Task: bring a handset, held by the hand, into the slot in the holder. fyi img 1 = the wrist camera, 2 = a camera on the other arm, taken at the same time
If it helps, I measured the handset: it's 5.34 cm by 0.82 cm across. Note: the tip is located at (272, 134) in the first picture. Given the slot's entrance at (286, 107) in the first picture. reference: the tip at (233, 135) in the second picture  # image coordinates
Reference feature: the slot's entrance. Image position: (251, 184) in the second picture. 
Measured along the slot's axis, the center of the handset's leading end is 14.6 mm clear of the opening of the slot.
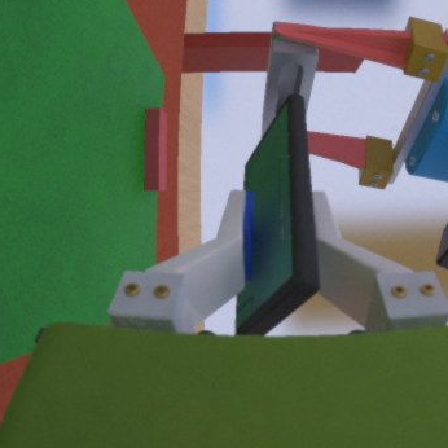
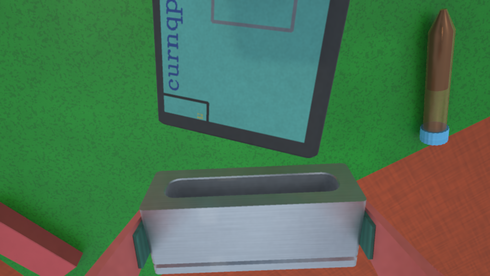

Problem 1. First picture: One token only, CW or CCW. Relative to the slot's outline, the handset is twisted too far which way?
CW
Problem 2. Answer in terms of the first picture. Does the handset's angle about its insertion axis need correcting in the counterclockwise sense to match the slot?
Yes.
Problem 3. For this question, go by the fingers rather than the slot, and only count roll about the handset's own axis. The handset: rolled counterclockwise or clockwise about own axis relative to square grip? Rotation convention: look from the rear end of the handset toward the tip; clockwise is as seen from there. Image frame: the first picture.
clockwise
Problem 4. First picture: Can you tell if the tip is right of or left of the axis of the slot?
left
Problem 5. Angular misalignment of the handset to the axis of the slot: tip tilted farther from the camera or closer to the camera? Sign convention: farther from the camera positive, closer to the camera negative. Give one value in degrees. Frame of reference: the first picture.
+7.0
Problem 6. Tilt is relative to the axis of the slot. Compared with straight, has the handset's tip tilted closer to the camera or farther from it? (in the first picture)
Farther from the camera.
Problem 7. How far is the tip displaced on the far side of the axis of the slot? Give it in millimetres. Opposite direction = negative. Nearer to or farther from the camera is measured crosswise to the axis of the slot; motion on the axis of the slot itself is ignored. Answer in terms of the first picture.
+4.4
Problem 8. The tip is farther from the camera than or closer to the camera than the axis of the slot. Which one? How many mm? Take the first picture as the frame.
4.4 mm farther
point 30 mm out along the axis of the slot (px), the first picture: (286, 152)
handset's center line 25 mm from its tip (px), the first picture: (272, 170)
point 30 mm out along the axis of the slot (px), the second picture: (247, 94)
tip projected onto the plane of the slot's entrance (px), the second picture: (236, 174)
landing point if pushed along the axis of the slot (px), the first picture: (273, 113)
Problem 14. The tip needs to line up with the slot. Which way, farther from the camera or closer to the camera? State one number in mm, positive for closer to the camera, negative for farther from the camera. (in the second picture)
+6.3
